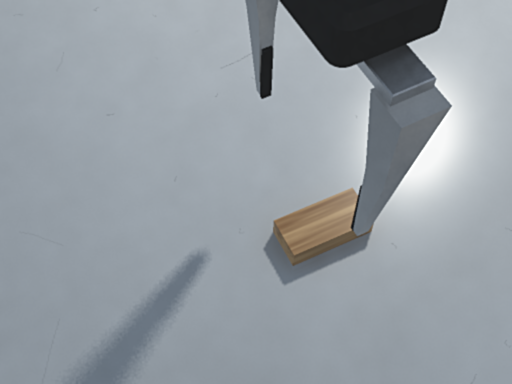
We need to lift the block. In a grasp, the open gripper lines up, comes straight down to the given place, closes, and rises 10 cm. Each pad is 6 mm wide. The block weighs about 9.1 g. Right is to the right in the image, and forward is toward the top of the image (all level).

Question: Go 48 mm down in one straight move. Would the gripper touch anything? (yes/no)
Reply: no
